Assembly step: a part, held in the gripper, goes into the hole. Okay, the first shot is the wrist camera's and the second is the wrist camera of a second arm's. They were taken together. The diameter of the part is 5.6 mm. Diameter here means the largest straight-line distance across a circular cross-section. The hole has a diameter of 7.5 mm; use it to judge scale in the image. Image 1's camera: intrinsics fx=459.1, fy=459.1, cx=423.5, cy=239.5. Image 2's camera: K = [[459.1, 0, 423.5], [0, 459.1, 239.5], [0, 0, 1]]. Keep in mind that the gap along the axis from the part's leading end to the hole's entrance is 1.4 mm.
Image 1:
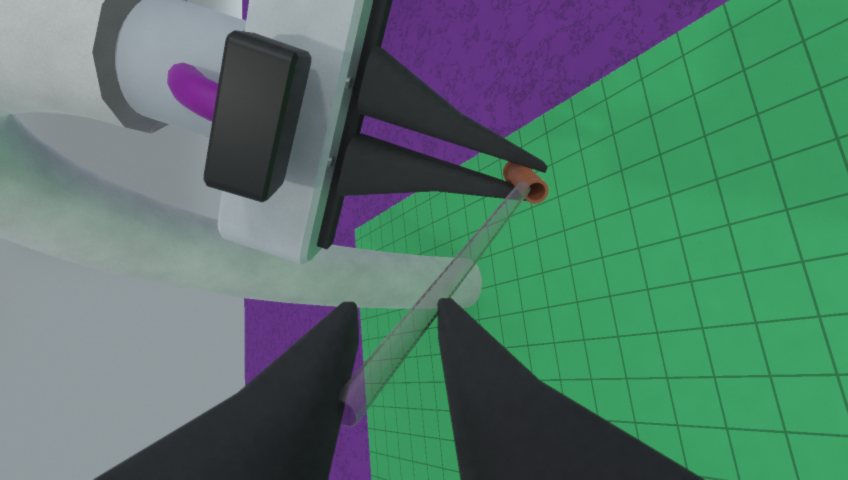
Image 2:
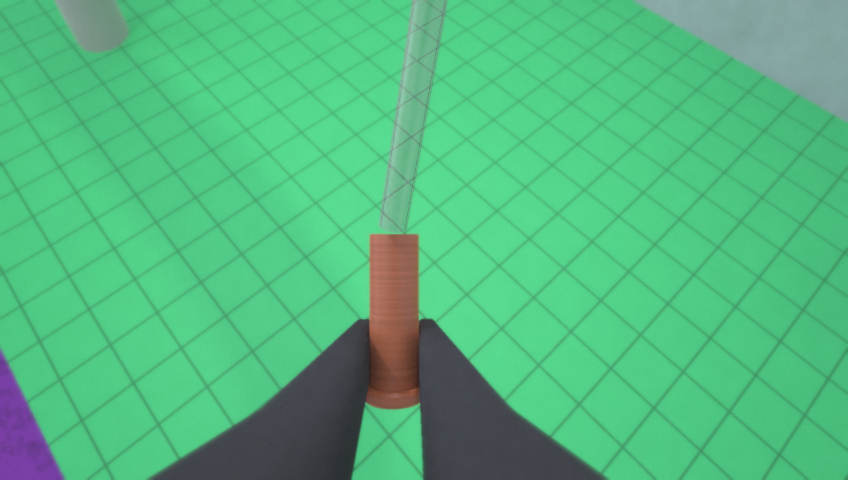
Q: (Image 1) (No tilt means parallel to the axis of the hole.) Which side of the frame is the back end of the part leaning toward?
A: Left
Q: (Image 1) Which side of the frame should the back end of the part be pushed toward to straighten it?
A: Right
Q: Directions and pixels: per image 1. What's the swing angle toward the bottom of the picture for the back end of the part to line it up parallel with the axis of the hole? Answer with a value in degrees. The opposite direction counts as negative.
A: -2.2
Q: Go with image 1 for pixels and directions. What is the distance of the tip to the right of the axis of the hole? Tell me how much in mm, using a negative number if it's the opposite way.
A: -6
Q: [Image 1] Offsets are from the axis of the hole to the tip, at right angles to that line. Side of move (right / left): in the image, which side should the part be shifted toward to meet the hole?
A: Right
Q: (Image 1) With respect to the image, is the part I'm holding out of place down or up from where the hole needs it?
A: up
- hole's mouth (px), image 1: [536, 191]
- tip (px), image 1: [523, 188]
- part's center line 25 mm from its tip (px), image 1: [506, 208]
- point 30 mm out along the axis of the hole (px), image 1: [559, 216]
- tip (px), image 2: [392, 226]
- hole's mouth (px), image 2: [394, 234]
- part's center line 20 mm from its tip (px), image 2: [409, 123]
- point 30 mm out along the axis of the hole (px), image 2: [394, 89]
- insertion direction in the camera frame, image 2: [0.00, 1.00, -0.01]
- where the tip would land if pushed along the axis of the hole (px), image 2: [392, 233]
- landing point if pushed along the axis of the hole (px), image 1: [522, 187]
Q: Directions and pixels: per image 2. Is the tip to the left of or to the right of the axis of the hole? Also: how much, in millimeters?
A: 0 mm
